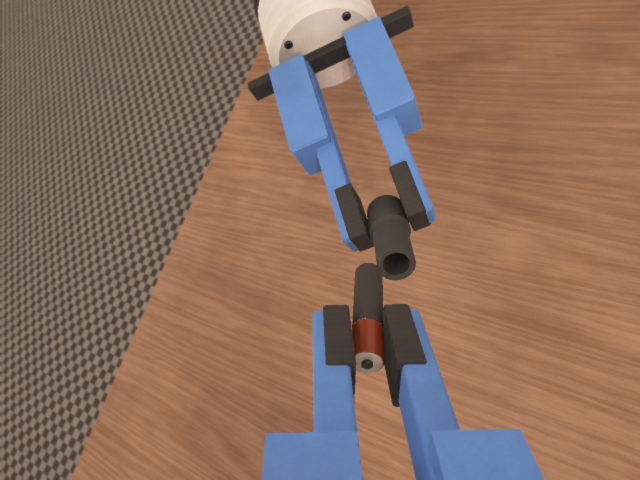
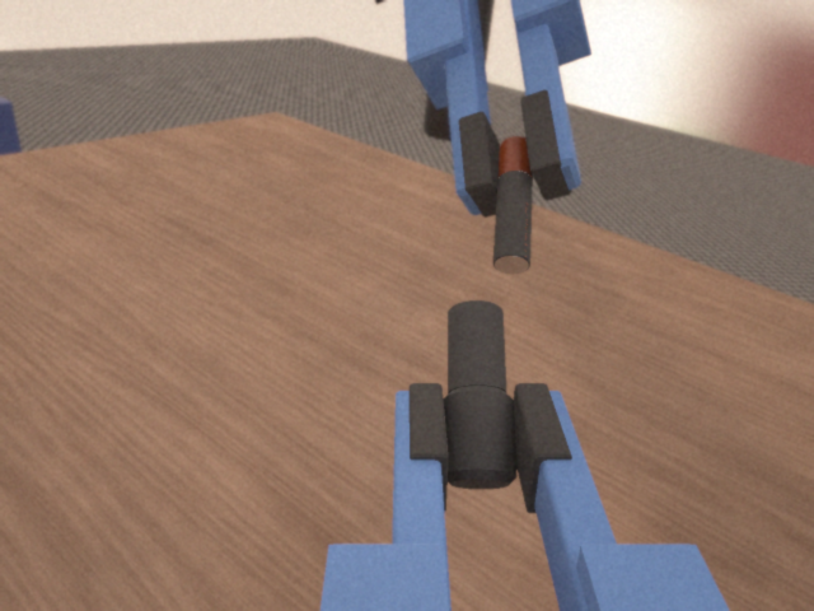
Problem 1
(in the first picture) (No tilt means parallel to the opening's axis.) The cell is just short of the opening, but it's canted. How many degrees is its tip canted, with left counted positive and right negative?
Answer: -5°
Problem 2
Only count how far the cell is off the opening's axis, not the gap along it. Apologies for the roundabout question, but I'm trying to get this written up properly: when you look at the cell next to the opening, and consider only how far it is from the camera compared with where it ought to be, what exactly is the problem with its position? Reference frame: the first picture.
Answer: It's too close to the camera
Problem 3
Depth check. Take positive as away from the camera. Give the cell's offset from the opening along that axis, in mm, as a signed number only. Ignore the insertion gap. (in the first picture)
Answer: -5.8
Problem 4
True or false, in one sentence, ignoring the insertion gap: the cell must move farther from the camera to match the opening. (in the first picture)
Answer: True, it must move farther from the camera.
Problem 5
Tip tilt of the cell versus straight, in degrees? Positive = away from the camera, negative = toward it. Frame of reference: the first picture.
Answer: -3°
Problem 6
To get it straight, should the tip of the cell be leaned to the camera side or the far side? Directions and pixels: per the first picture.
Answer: Lean it 3° to the far side.
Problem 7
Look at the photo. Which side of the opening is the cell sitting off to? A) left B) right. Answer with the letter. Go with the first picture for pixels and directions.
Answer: A
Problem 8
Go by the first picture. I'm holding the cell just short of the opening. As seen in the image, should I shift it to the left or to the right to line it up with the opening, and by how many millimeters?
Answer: To the right, 11.2 mm
